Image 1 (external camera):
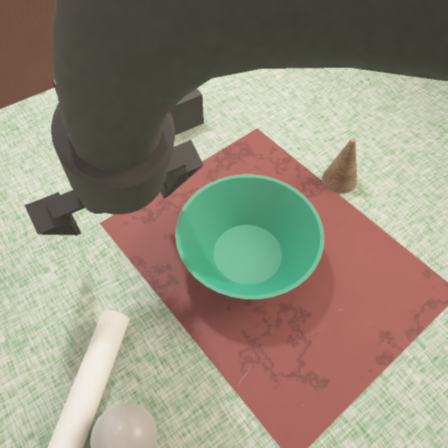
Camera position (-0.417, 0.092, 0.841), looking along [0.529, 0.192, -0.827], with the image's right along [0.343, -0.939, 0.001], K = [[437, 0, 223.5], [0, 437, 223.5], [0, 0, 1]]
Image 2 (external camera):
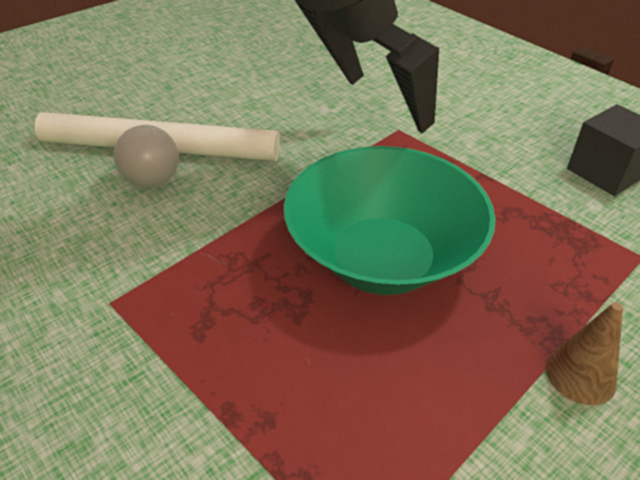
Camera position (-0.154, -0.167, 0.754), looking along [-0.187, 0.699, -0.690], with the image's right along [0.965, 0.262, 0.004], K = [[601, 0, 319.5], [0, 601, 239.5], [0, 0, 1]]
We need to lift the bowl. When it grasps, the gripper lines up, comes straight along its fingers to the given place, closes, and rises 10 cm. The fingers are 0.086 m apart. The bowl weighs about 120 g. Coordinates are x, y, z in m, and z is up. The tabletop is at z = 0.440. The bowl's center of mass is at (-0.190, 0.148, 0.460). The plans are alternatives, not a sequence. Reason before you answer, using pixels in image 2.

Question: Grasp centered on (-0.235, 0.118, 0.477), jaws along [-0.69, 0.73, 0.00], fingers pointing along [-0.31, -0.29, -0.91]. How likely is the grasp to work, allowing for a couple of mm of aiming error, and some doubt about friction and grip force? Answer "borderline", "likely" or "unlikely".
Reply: Open fingertips: (285, 197) and (345, 274)
Their height above the table: 0.037 m
Way in: a finger hits the bowl at (297, 179).
Answer: unlikely

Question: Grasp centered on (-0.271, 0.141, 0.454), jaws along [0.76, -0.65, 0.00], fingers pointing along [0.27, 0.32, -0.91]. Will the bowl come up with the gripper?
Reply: Open fingertips: (246, 196) and (306, 261)
Their height above the table: 0.014 m
Way in: a finger hits the bowl at (294, 239).
Answer: No.
